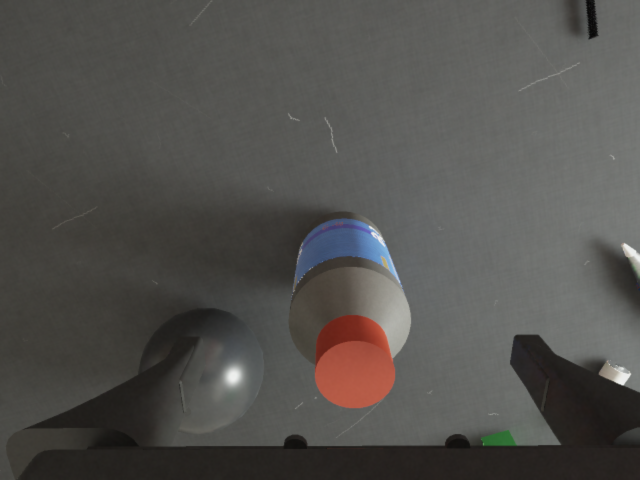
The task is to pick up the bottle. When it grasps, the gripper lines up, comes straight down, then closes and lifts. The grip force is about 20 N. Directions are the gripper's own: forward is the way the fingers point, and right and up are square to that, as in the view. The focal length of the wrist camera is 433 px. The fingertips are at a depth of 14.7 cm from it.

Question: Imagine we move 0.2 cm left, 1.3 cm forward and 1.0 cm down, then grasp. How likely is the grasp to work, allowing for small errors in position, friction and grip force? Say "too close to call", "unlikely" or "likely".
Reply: likely

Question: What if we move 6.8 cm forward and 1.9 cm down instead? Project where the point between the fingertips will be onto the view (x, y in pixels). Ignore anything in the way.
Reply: (347, 304)

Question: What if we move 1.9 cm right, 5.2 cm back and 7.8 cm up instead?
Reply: (499, 126)

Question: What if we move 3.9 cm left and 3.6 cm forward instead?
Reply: (258, 301)

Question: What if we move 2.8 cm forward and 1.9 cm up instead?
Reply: (352, 265)

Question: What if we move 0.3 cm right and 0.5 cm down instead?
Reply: (365, 362)

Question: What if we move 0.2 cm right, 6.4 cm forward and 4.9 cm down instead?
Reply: (350, 360)

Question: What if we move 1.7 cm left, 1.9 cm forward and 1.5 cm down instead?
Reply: (310, 357)
